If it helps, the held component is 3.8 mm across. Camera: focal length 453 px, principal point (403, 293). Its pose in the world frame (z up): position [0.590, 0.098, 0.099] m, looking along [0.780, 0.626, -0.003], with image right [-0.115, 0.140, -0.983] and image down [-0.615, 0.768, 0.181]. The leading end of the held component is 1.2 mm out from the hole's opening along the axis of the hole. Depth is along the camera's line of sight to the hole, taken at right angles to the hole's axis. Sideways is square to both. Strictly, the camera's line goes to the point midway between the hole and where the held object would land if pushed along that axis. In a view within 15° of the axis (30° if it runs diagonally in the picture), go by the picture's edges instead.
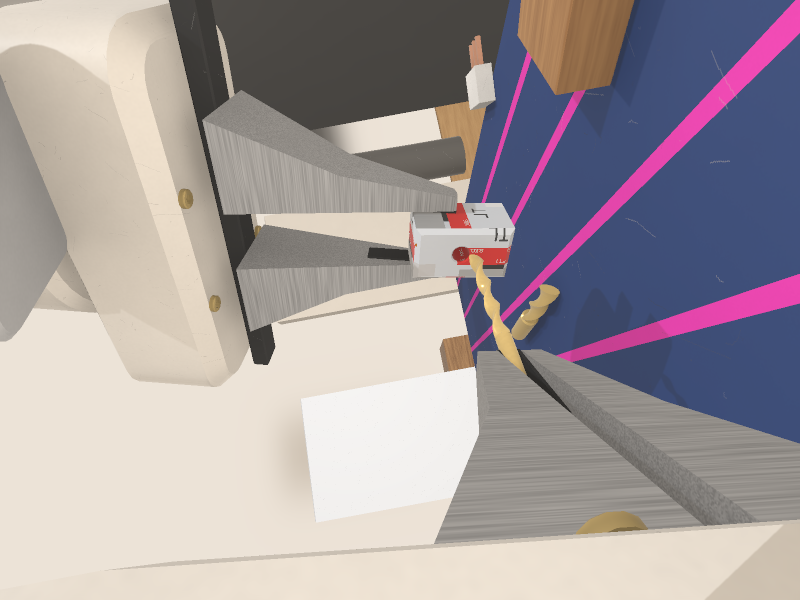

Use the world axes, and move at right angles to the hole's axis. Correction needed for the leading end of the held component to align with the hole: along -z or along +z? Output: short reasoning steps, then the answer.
Move right ≈ -3.5 mm, along [-0.03, -0.22, -0.98]
Move to the far side ≈ -1.6 mm, along [-0.01, 0.98, -0.22]
z: -3.5 × -0.98 + -1.6 × -0.22 = 3.8 mm
=> +z

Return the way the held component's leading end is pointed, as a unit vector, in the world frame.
[1.00, -0.01, -0.04]

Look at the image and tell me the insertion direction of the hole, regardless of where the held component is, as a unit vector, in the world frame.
[1.00, 0.00, -0.04]

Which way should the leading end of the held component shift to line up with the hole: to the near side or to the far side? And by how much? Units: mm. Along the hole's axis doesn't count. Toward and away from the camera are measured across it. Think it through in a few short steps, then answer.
Leading end at (475, 257), hole at (461, 254)
Gap along the axis ≈ 1.2 mm
Pushed straight in, it lands at (474, 255)
Its miss has a component of 4.5 px to the far side
Scale that way ≈ 2.85 px/mm
Offset = 4.5 / 2.85 = 1.6 mm
=> 1.6 mm to the near side
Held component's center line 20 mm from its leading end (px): (491, 302)
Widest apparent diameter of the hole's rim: 18 px
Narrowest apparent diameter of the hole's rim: 14 px
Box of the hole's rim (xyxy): [452, 247, 469, 262]
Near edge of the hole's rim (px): (458, 248)
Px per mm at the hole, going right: 3.6
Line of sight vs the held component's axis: 37°
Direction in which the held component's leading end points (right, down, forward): [-0.08, -0.63, 0.77]
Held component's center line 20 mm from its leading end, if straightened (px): (491, 302)
